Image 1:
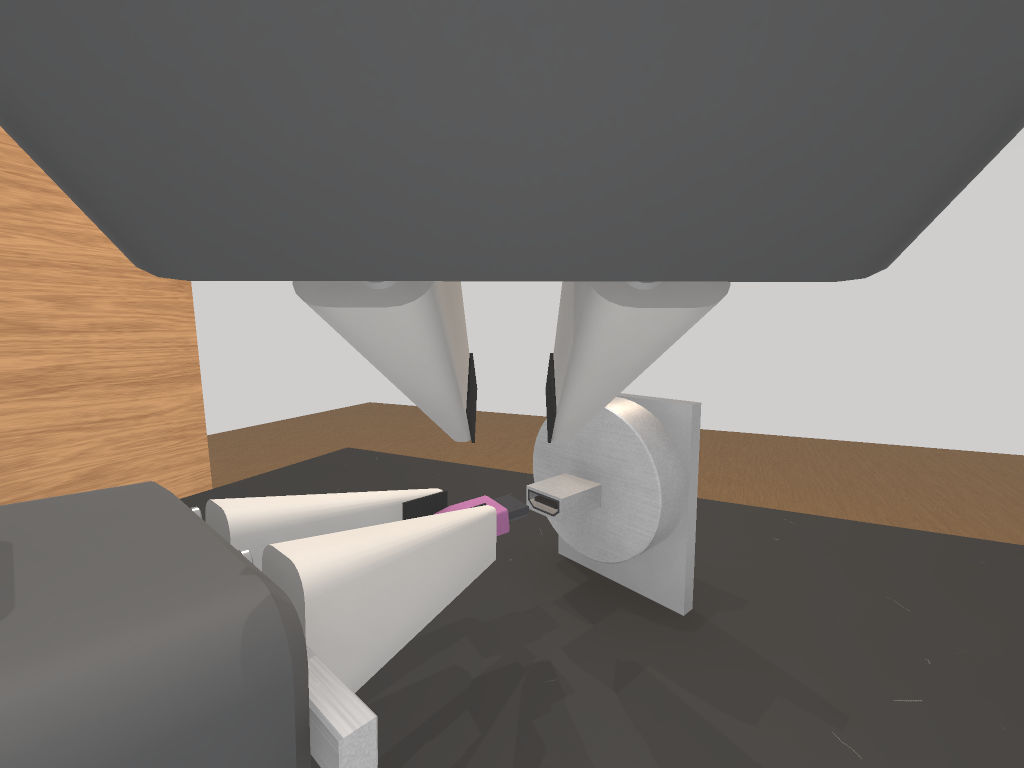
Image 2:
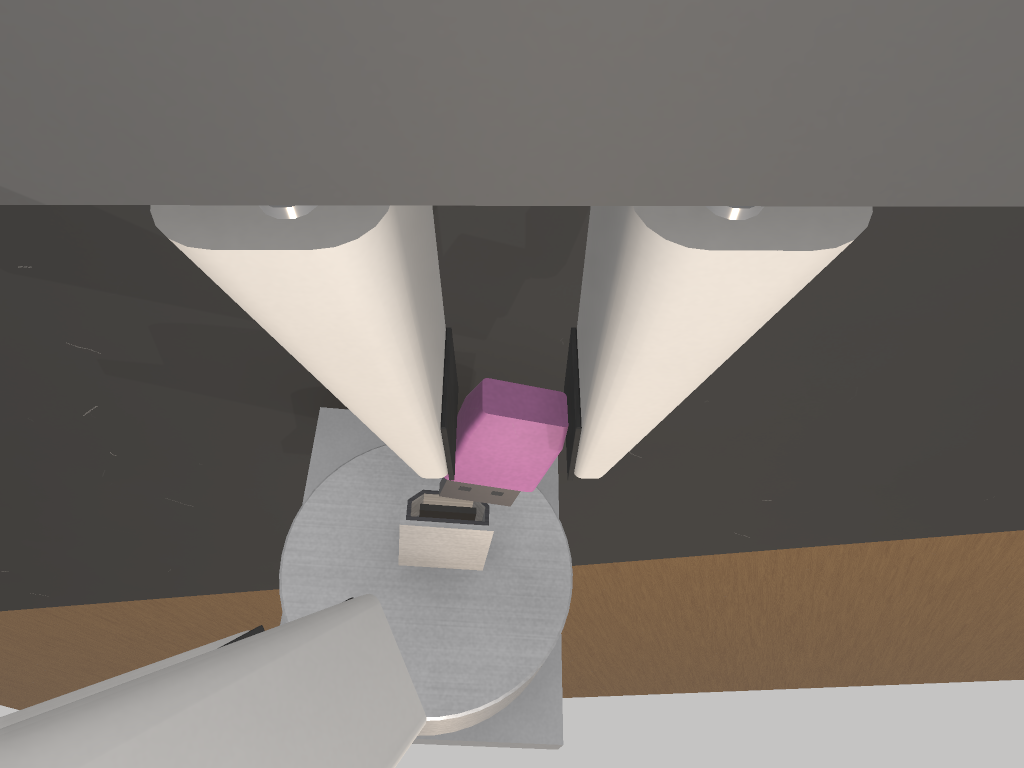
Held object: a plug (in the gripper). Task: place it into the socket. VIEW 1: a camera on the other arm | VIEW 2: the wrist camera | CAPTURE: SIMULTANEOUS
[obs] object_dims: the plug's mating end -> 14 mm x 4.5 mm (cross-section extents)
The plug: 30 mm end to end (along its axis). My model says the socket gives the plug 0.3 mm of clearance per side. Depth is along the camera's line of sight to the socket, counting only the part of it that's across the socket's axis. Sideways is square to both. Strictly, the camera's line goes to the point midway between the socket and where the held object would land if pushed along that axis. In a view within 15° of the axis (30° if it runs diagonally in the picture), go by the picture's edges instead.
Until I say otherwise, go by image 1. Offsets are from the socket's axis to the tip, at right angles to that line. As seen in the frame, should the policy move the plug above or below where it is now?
Below
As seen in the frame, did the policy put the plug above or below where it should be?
Above
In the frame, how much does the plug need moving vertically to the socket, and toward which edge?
2.1 mm, toward the bottom edge
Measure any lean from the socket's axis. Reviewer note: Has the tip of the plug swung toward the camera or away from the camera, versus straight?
The tip has swung 11.3° toward the camera.
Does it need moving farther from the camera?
No.
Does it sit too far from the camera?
Yes.
